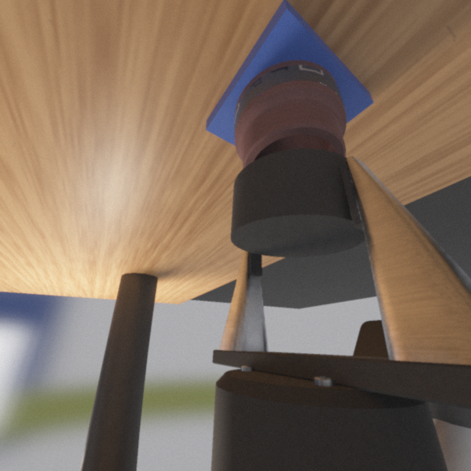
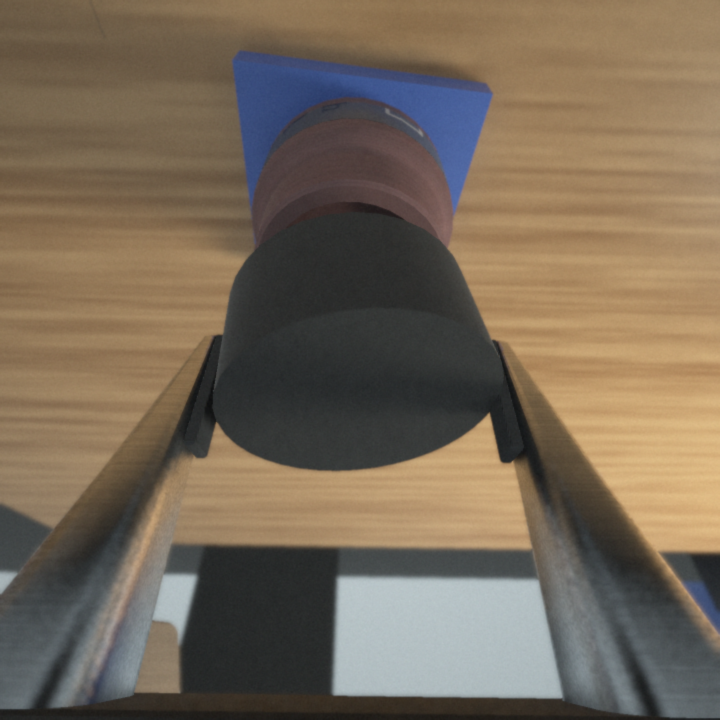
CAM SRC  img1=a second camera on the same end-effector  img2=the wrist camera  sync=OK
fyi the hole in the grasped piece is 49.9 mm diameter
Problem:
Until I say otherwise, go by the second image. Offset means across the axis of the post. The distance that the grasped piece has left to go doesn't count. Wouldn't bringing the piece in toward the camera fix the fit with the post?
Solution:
Yes

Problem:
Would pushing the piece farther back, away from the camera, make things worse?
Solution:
Yes

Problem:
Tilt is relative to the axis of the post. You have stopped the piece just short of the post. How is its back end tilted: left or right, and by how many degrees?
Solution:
Right, 7°
